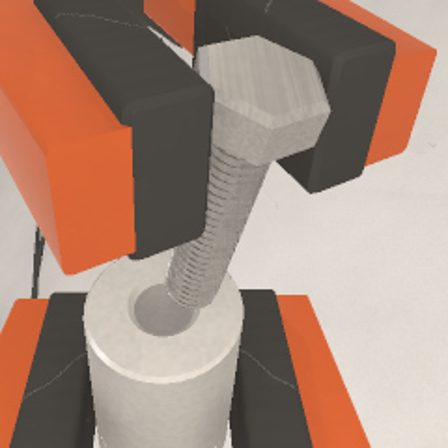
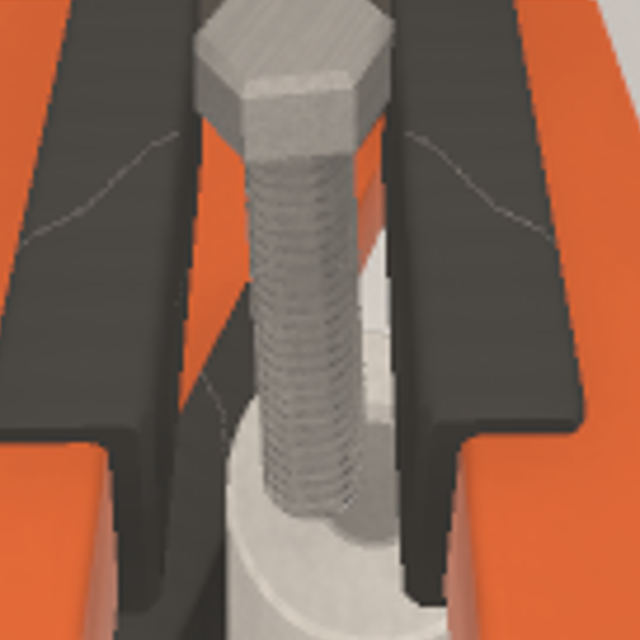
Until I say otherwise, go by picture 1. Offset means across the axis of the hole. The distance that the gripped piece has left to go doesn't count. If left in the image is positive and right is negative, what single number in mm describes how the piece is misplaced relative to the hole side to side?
-3 mm
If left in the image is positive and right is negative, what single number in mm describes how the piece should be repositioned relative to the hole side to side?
+3 mm
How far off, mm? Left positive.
-3 mm
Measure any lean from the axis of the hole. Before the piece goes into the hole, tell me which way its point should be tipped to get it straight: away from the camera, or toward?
Toward
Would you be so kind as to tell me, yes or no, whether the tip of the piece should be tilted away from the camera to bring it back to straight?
No
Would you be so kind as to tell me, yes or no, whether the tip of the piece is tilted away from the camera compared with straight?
Yes
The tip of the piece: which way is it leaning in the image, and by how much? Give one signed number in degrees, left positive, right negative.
8.5°
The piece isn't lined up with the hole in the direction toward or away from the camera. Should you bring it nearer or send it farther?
Nearer
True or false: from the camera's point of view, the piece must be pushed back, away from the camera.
False
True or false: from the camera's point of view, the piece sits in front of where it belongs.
False
